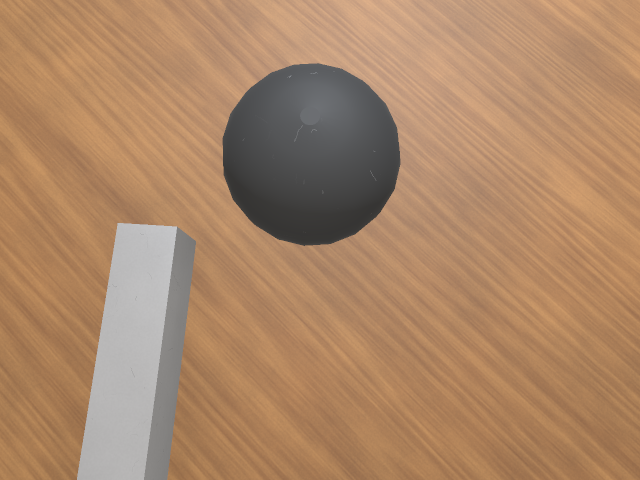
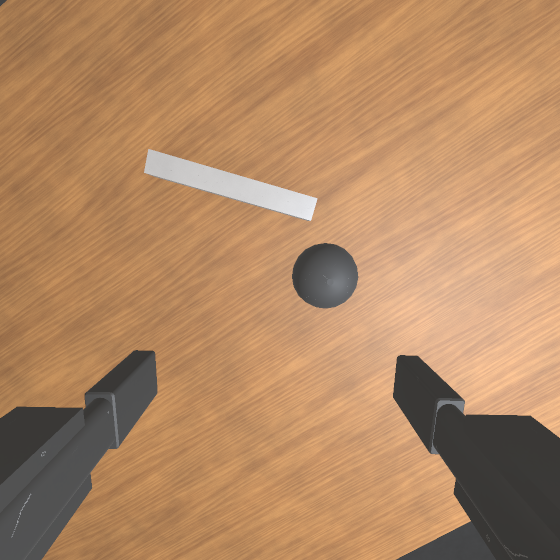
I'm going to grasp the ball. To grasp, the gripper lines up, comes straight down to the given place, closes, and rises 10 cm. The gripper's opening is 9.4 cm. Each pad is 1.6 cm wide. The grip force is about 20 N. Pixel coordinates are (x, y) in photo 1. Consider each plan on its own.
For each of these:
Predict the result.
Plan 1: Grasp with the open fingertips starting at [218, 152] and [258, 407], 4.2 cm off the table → A finger hits the ball on the way in.
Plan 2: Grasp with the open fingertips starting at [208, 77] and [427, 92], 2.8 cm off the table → It slips out as the fingers close.
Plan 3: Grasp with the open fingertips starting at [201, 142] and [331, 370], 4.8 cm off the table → A finger catches its edge, and pushes it aside.
